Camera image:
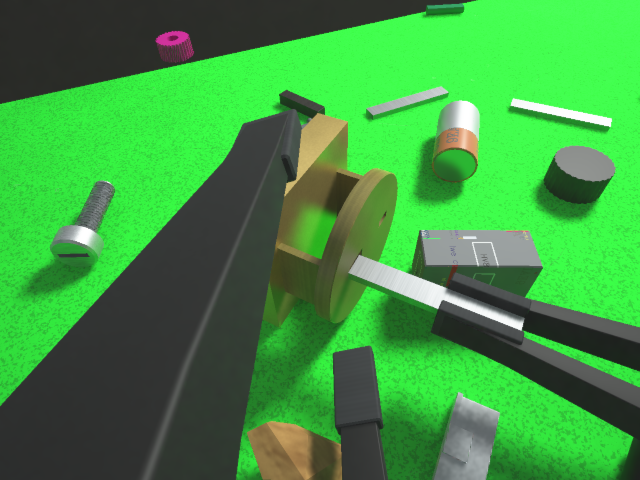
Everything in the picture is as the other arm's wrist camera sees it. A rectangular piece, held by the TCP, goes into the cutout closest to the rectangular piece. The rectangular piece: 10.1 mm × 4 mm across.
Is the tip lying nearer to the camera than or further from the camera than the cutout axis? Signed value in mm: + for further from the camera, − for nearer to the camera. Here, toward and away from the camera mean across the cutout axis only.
-1.3
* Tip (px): x=353, y=266
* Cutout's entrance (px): x=355, y=262
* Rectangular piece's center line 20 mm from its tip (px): x=400, y=284
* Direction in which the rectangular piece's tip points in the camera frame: [-0.88, -0.33, 0.35]
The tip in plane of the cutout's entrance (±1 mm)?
Yes
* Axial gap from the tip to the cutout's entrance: 0.2 mm
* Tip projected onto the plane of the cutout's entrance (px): x=353, y=266
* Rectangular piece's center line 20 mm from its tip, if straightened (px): x=400, y=285
